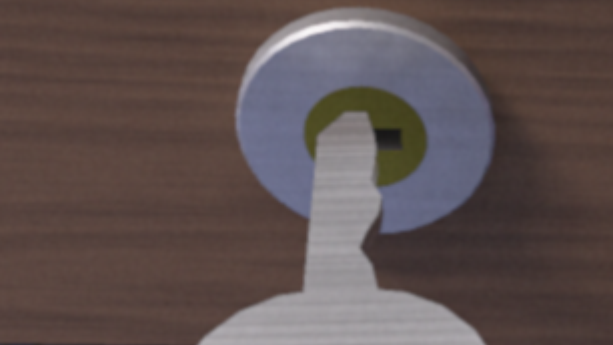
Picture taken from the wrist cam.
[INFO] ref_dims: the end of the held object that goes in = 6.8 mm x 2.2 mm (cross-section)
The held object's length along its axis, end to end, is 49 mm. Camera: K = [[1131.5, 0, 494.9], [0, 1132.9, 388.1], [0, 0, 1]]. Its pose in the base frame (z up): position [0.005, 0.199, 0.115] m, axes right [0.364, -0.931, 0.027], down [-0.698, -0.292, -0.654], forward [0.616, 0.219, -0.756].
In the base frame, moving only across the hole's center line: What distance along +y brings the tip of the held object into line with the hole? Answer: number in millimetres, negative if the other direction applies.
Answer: -0.2

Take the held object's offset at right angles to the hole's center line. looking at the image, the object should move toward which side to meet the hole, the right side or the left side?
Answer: the right side

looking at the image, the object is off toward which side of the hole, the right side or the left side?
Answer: the left side

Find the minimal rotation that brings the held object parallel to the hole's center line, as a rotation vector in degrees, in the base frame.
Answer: [-2, 6, -1]

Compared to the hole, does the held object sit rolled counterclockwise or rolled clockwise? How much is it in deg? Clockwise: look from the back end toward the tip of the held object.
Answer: counterclockwise, 2 degrees

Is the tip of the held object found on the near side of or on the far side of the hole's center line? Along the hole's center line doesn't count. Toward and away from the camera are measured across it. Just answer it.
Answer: near side

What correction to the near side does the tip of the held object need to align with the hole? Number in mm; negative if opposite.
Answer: -5.4

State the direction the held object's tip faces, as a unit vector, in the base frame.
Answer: [0.92, 0.39, 0.11]

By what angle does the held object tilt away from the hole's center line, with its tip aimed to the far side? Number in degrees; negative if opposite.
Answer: -6

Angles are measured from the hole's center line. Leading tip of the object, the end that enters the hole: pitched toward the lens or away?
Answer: Toward the lens

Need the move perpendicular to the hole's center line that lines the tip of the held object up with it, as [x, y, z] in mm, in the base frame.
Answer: [0.1, -0.2, -5.5]

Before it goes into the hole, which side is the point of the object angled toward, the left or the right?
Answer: It's angled toward the left.

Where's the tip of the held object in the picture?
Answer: (357, 121)

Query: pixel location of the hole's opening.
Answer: (365, 138)

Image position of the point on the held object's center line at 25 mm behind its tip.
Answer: (343, 325)

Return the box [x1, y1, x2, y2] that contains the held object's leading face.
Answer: [345, 112, 368, 130]

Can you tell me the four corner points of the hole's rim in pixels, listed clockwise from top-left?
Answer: (328, 126), (401, 128), (402, 150), (330, 149)

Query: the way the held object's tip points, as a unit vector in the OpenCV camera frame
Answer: [-0.02, -0.82, 0.57]

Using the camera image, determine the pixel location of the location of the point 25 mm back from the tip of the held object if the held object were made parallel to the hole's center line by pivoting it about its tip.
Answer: (333, 304)

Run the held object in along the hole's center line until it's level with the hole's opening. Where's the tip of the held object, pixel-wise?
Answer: (360, 93)
